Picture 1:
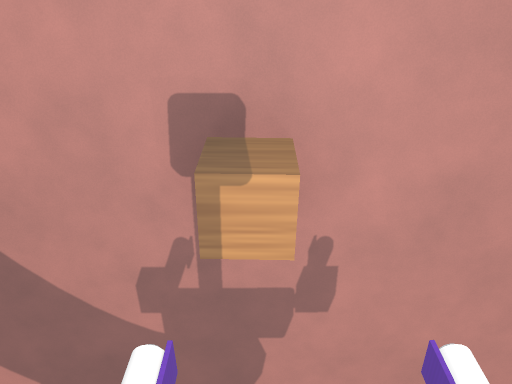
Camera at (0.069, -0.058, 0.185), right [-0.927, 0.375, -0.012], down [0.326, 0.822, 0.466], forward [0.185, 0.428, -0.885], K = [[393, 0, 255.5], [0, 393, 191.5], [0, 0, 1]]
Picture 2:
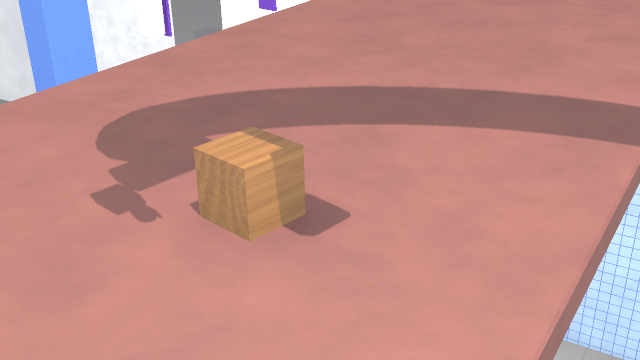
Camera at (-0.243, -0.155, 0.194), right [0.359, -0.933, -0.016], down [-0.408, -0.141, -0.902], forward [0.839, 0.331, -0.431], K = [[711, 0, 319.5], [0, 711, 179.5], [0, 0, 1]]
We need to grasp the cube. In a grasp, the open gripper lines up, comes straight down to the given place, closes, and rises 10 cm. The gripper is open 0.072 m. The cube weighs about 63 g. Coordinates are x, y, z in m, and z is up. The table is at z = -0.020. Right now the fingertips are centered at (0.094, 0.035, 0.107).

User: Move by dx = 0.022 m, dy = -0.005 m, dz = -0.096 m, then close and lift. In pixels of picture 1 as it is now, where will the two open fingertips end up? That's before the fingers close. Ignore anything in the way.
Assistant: (169, 204) and (310, 203)

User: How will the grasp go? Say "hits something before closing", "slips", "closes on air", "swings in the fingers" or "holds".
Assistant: holds

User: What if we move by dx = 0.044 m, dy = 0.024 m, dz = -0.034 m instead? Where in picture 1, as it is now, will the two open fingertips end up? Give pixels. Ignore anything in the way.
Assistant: (123, 350) and (297, 350)
